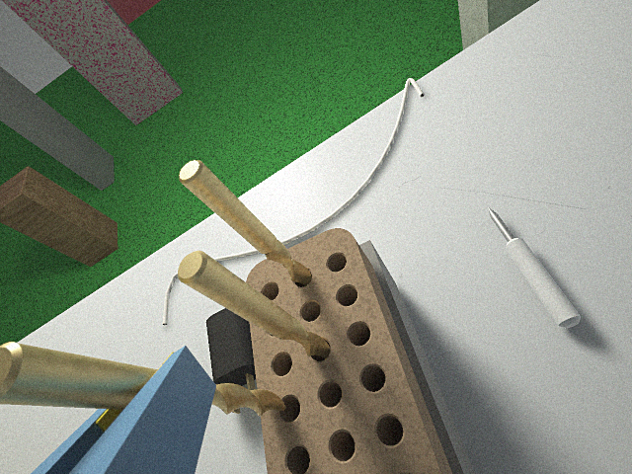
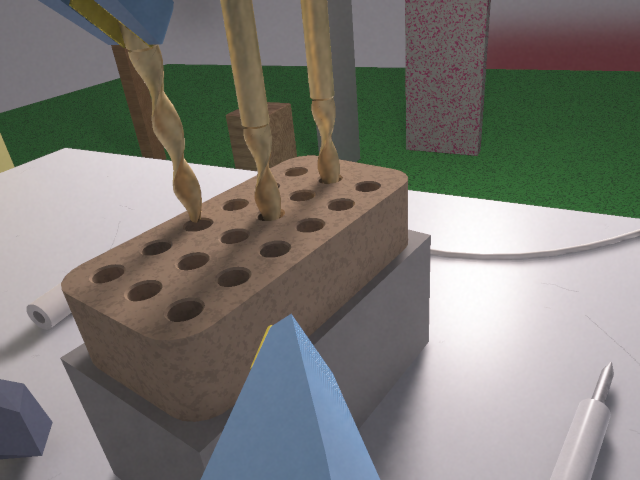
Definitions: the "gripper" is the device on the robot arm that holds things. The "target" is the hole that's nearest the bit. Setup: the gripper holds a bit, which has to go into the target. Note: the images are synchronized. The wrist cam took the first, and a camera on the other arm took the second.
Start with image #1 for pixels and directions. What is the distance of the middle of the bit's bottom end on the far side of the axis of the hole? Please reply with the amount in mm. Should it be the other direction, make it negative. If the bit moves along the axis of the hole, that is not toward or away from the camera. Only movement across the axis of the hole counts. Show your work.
Image #1: leading end at (276, 404), hole at (289, 408)
Image #2: leading end at (195, 216), hole at (198, 224)
Let g be the gap along the axis, d the offset away from image #1's camera, and s the offset downward in image #1
s ≈ -0.3 mm
In image #1 it looks 5.0 mm out along the axis: 0.48 g + 0.88 d = 5.0
In image #2 it looks 2.9 mm out along the axis: 0.91 g + 0.42 d - 0.04 s = 2.9
Solving: g = 0.7 mm, d = 5.3 mm
Answer: 5.3
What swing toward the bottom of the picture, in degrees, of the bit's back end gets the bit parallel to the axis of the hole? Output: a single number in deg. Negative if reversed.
-4
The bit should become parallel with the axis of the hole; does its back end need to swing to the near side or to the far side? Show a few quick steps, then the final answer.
Leading end at (276, 404)
50 mm back along its center line: (194, 394)
If it were straight, that would be at (182, 376)
The difference has a component of 16.5 px to the near side
At about 2.91 px/mm, that's 16.5 / 2.91 = 5.7 mm
Its back end leans asin(5.7 / 50) = 7° that way, so its leading end points to the far side
Answer: far side
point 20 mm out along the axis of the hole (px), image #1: (260, 400)
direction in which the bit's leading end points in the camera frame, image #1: [0.32, 0.43, 0.84]
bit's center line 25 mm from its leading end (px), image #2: (173, 146)
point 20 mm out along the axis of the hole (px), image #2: (183, 165)
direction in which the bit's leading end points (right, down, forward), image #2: [0.09, 0.79, 0.61]
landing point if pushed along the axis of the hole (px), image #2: (195, 217)
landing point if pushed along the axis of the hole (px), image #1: (276, 404)
